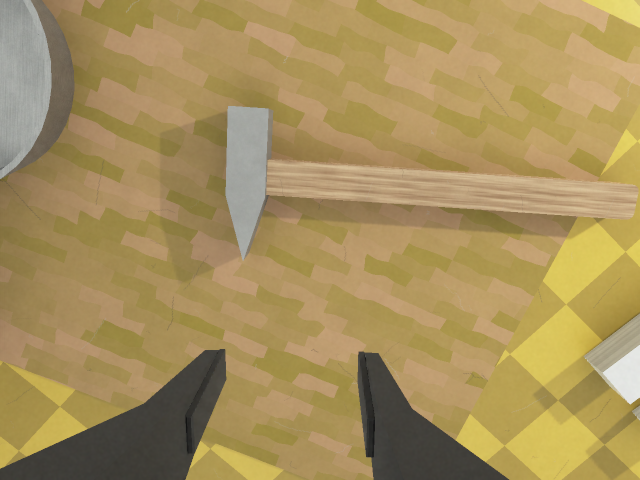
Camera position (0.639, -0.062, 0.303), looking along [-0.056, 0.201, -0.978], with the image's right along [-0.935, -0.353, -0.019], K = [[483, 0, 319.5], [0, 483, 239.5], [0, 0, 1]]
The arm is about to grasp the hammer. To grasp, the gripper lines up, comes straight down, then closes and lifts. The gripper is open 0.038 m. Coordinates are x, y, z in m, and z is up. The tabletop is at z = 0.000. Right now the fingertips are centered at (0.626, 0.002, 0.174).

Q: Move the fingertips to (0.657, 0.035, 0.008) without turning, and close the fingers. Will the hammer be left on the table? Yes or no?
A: Yes

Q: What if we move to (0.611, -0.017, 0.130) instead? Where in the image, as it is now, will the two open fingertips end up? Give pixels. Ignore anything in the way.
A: (306, 278) and (408, 279)

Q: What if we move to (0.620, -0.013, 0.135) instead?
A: (278, 282) and (383, 283)

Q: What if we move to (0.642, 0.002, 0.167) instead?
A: (179, 335) and (305, 337)
